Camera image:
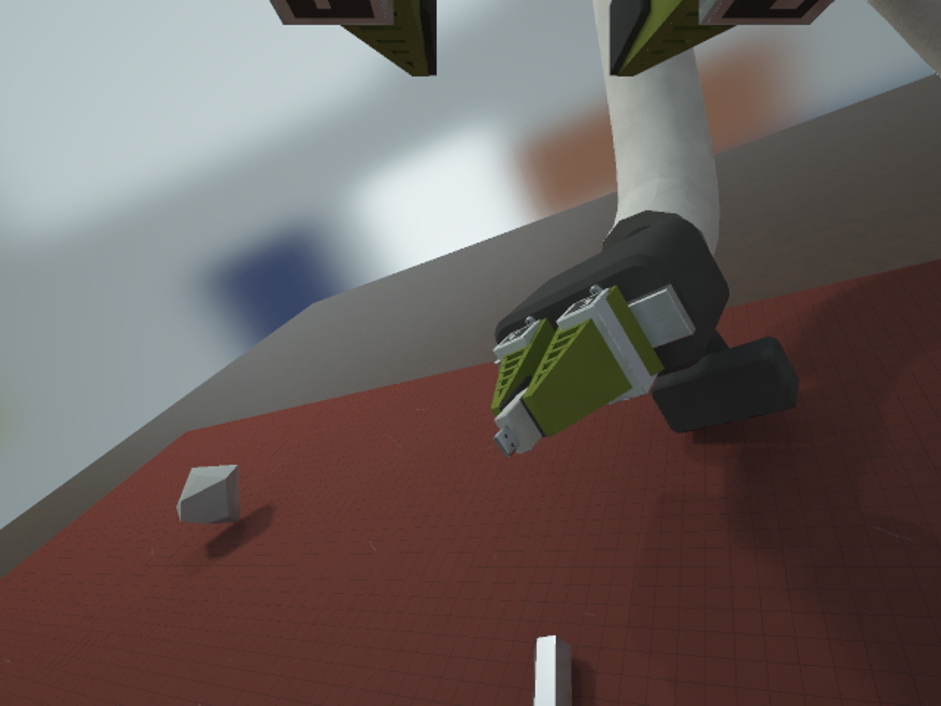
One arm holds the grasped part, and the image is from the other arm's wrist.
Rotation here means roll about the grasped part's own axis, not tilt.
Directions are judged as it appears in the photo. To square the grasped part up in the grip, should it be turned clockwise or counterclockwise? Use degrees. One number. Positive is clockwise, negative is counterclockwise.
5
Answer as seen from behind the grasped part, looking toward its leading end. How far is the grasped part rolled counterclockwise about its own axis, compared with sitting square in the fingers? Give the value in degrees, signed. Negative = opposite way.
-5
